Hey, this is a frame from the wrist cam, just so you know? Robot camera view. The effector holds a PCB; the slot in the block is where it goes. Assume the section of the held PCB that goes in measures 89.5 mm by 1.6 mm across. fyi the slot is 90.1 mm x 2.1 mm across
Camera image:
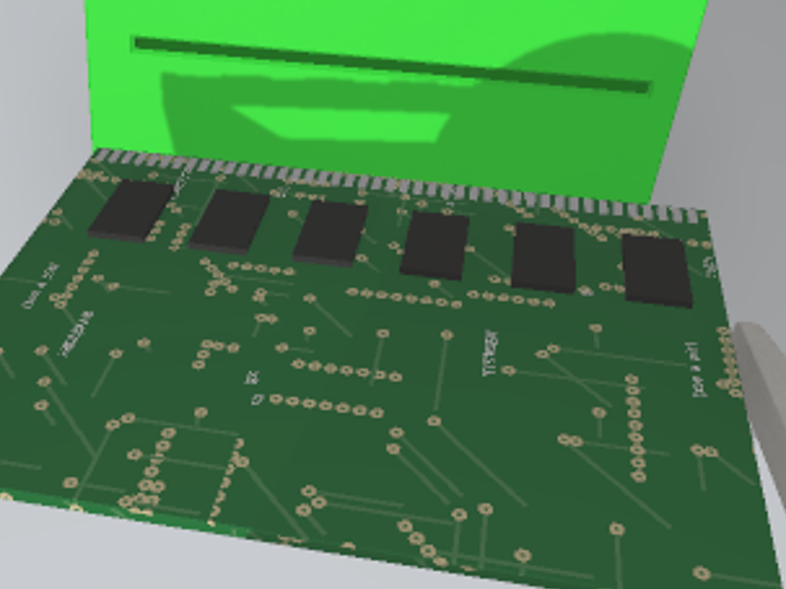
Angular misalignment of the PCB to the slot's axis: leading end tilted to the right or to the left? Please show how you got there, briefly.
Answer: Leading end at (387, 181)
50 mm back along its center line: (323, 413)
If it were straight, that would be at (387, 421)
The difference has a component of 63.8 px to the left
At about 9.24 px/mm, that's 63.8 / 9.24 = 6.9 mm
Its back end leans asin(6.9 / 50) = 8° that way, so its leading end points to the right
Answer: right
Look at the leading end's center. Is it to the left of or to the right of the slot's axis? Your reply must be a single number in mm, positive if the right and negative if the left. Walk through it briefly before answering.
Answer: Leading end at (387, 181), slot at (390, 67)
Gap along the axis ≈ 35.8 mm
Pushed straight in, it lands at (387, 75)
Its miss has a component of 3.2 px to the left
Scale that way ≈ 5.75 px/mm
Offset = 3.2 / 5.75 = 0.6 mm
Answer: -0.6
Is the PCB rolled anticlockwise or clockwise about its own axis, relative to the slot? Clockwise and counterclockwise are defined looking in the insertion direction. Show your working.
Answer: Across its leading end, its midline runs from (112, 152) to (688, 212)
Matched to the slot, that would run from (111, 136) to (683, 229)
So it's rolled about 4° anticlockwise
Answer: anticlockwise
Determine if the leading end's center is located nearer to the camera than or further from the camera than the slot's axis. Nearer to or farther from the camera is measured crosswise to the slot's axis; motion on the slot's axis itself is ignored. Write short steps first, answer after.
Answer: Leading end at (387, 181), slot at (390, 67)
Gap along the axis ≈ 35.8 mm
Pushed straight in, it lands at (387, 75)
Its miss has a component of 8.3 px further from the camera
Scale that way ≈ 5.23 px/mm
Offset = 8.3 / 5.23 = 1.6 mm
Answer: further
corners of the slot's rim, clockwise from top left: (143, 39), (640, 83), (637, 94), (143, 50)
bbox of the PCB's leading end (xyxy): [111, 148, 689, 217]
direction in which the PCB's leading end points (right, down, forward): [0.20, -0.54, 0.82]
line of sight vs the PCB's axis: 31°
